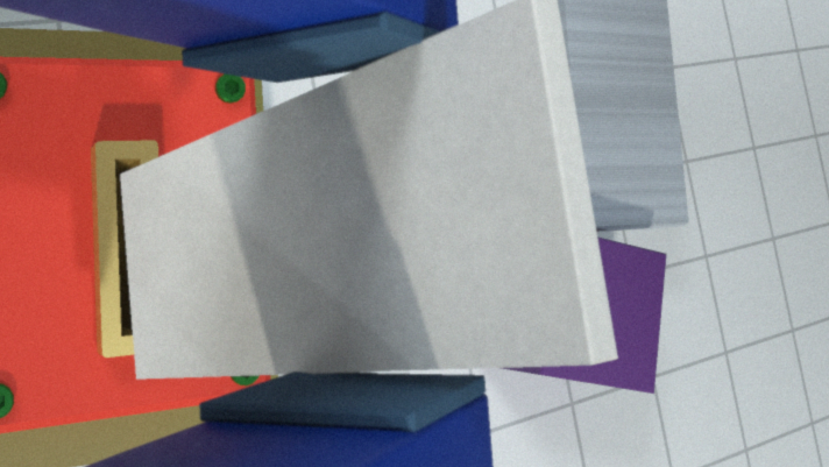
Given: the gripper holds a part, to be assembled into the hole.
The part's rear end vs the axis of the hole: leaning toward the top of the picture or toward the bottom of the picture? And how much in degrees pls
Up, 6 deg
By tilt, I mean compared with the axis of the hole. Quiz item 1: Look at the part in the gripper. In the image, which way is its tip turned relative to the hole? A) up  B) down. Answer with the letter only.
B
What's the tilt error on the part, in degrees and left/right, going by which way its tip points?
14° left
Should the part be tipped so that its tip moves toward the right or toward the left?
Its tip should move toward the right.
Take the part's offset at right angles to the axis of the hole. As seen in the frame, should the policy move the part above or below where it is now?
Above
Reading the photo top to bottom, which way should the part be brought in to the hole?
Toward the top
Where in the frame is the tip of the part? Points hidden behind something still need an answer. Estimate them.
(138, 273)
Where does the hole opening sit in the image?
(130, 246)
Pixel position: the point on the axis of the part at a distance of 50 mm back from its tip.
(349, 224)
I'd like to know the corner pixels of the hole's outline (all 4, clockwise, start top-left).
(114, 159), (140, 158), (147, 333), (121, 336)
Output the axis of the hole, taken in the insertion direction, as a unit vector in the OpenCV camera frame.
[-0.43, 0.14, 0.89]
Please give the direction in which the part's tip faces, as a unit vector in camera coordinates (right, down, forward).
[-0.62, 0.22, 0.75]
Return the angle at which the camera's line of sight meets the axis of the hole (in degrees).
10 deg
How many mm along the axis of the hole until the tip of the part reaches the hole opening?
Hard to tell when looking along the axis: probably 12 to 29 mm. A side view would settle it.
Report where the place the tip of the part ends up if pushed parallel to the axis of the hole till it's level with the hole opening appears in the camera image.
(108, 274)
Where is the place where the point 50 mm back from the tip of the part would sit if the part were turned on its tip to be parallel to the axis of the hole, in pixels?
(240, 273)
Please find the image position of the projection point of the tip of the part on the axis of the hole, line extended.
(164, 240)
